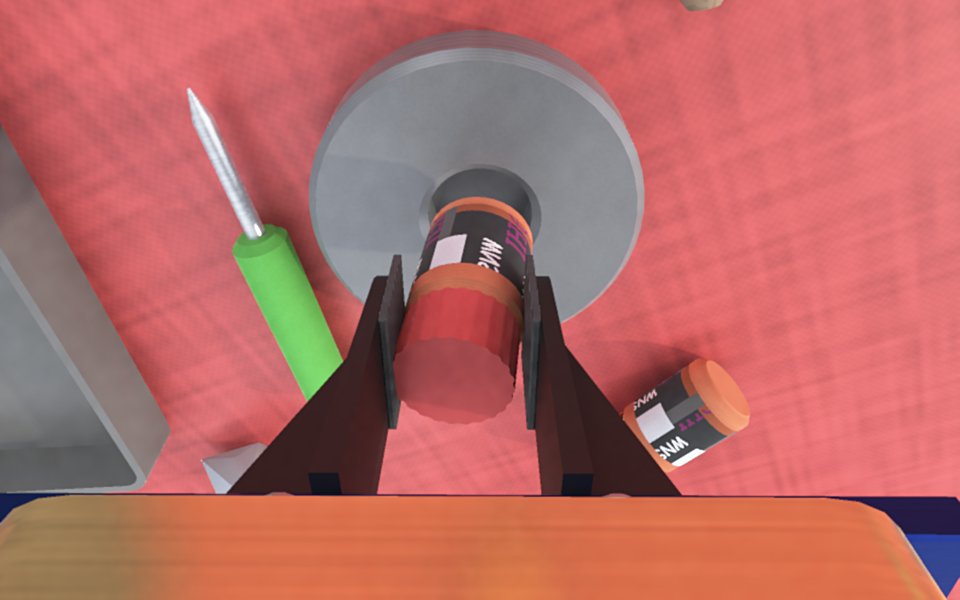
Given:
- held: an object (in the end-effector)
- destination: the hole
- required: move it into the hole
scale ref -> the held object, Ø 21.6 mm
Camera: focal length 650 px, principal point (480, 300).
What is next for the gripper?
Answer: Swing the object's tail end 6° to the right and 3° toward the viewer, pivoting on its leading end. Then guide it straight in.
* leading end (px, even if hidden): (481, 236)
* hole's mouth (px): (480, 220)
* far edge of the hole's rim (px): (479, 263)
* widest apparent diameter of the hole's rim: 105 px
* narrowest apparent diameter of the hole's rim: 91 px
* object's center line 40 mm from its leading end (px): (453, 376)
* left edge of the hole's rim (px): (427, 220)
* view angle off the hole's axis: 30°
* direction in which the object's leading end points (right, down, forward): [0.12, -0.64, 0.76]
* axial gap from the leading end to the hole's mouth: 0.68 cm
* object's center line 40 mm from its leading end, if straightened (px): (480, 369)
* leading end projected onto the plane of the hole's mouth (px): (481, 220)
